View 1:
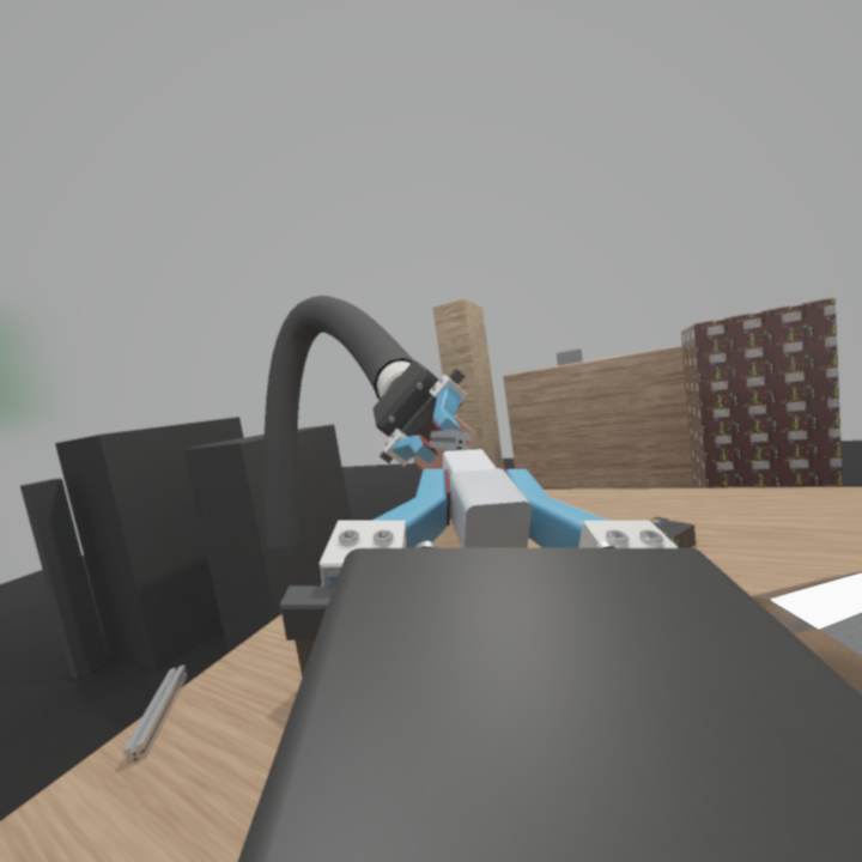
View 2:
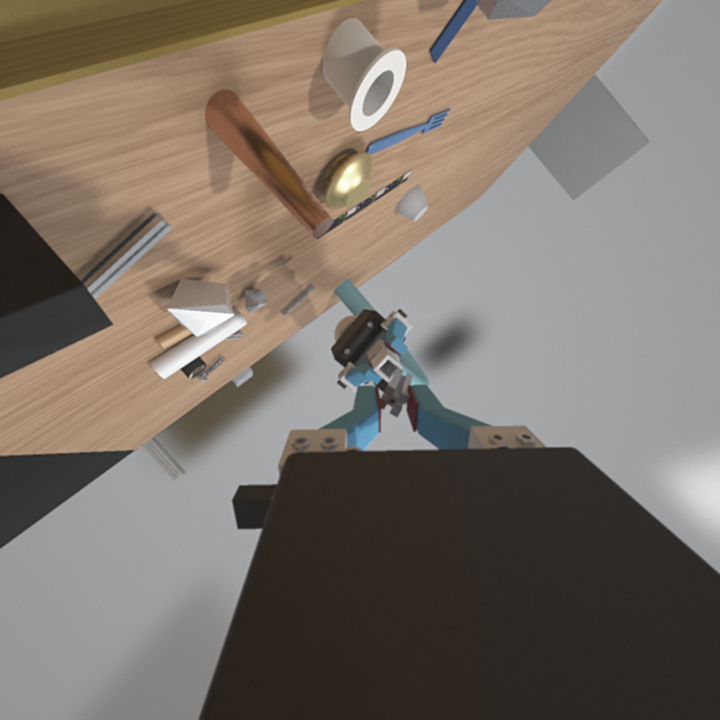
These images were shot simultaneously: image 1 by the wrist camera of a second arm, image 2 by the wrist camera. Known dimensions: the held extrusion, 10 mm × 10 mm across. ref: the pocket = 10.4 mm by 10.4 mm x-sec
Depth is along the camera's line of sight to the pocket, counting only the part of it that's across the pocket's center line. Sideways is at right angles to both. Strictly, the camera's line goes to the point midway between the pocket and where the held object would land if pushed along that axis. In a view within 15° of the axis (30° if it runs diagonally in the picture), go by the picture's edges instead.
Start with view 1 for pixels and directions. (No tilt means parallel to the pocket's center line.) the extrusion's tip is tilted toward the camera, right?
yes
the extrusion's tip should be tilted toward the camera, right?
no
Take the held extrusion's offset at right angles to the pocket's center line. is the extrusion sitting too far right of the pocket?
yes
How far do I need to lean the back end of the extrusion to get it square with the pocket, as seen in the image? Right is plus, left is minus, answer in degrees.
10°
